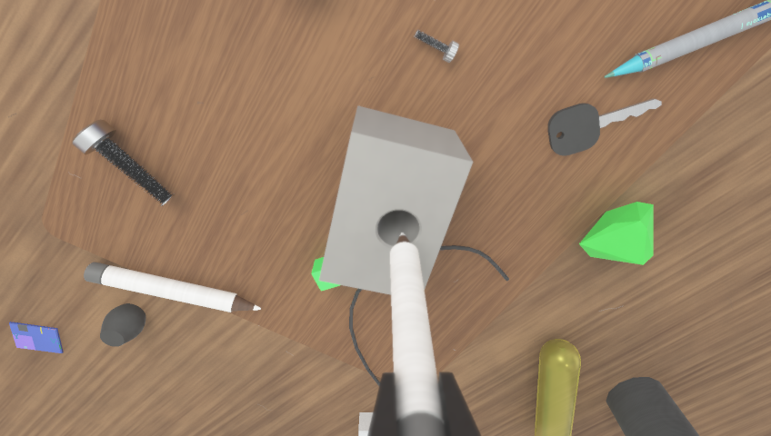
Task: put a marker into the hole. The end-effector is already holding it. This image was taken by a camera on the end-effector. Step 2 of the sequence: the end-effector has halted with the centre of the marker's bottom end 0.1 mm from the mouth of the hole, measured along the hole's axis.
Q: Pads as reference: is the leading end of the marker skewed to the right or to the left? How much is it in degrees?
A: 0°

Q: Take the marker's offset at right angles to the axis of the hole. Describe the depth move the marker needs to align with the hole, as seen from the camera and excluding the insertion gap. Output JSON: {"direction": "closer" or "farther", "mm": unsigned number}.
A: {"direction": "closer", "mm": 2.1}

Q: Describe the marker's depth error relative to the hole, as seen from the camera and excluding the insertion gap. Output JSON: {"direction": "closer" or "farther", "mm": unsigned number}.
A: {"direction": "farther", "mm": 2.1}

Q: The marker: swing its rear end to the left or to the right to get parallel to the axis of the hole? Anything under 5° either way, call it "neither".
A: neither

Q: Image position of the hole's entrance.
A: (398, 229)

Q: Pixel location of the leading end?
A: (402, 233)

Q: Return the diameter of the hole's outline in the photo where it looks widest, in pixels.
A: 42 px

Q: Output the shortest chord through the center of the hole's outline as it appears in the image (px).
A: 36 px

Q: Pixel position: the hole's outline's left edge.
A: (377, 231)

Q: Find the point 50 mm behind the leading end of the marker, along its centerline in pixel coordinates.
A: (408, 305)

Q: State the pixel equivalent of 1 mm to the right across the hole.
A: 2.1

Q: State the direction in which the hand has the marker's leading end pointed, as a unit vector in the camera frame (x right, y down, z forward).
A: [-0.01, -0.47, 0.88]

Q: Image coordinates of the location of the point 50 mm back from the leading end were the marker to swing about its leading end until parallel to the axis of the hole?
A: (408, 305)

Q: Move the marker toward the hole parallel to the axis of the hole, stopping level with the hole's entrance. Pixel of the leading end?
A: (402, 233)

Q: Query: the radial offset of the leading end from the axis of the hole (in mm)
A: 2.7 mm
